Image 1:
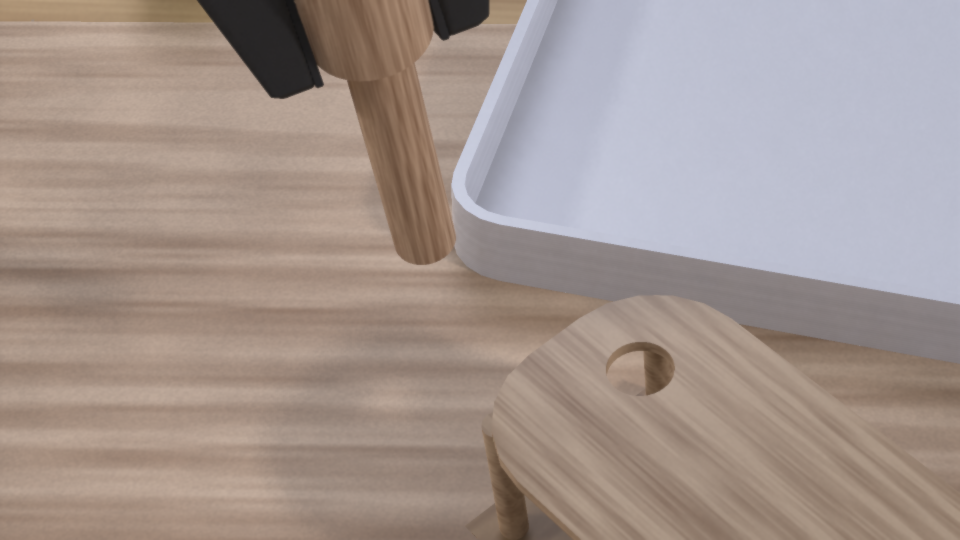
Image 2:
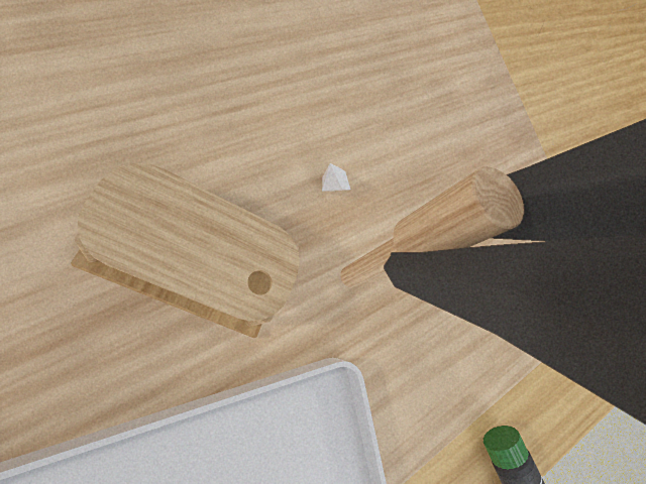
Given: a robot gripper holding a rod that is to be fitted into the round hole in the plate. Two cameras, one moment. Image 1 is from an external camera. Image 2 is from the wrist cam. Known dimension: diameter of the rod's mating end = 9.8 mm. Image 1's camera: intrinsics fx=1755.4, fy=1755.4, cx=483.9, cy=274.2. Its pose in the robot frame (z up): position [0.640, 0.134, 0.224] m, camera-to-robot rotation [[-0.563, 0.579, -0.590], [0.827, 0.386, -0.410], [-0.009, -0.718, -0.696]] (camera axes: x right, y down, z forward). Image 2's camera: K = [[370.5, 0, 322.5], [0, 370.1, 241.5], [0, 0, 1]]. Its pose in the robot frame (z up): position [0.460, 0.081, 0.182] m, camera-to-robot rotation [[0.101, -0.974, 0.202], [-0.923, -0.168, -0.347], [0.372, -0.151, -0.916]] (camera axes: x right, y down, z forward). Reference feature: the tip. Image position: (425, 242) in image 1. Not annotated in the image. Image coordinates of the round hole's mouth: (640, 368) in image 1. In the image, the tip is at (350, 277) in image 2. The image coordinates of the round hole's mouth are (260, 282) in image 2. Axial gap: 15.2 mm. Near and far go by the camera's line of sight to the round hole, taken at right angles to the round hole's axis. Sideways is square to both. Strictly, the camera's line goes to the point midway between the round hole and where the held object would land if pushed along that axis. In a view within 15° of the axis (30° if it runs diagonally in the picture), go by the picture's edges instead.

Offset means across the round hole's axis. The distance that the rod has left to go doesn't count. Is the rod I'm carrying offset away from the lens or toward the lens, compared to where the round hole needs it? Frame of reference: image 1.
It's offset away from the lens.
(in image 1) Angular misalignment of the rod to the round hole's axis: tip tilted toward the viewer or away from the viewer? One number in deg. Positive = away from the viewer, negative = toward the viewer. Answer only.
3.9
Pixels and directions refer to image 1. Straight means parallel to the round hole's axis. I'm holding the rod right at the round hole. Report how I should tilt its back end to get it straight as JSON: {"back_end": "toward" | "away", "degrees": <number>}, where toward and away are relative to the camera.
{"back_end": "away", "degrees": 3.9}
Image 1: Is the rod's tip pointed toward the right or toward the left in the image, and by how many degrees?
Toward the right, 2.2°
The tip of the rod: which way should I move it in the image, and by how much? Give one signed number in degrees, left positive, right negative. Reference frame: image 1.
2.2°
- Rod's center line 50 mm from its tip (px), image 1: (365, 14)
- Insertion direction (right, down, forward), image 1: [0.10, 0.66, 0.75]
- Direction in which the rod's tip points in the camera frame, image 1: [0.14, 0.60, 0.79]
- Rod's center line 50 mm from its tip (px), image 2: (422, 237)
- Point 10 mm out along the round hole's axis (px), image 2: (266, 278)
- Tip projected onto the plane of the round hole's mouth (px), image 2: (334, 282)
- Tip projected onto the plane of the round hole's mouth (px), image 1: (437, 304)
